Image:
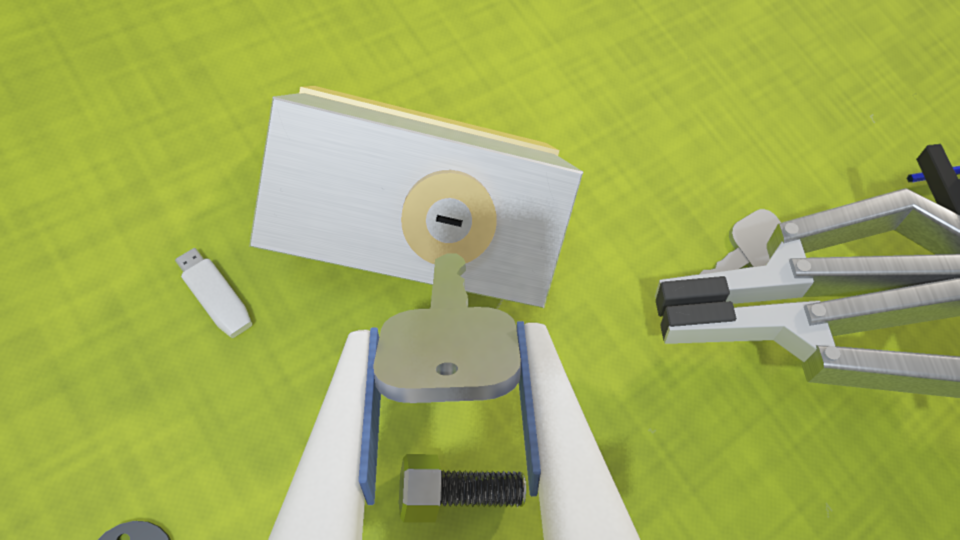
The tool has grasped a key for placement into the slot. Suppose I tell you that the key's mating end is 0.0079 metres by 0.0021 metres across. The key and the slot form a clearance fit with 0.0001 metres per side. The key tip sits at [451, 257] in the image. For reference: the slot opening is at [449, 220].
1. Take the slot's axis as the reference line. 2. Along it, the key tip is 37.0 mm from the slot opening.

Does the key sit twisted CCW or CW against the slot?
It sits twisted 16° CCW.

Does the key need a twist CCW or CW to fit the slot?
It needs a 16° twist CW.

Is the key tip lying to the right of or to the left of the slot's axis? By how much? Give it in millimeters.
Left, 0.4 mm

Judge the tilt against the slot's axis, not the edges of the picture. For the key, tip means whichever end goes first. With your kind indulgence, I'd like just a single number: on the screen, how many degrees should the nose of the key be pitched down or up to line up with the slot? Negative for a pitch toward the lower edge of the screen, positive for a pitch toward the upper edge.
-10°

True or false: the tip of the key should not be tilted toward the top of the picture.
True

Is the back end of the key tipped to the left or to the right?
left

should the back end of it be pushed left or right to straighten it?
right

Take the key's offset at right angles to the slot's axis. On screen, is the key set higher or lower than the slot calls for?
lower
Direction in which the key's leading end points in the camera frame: [-0.02, -0.45, 0.90]
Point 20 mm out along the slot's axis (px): [451, 236]
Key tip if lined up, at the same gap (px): [453, 252]
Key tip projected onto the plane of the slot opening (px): [447, 224]
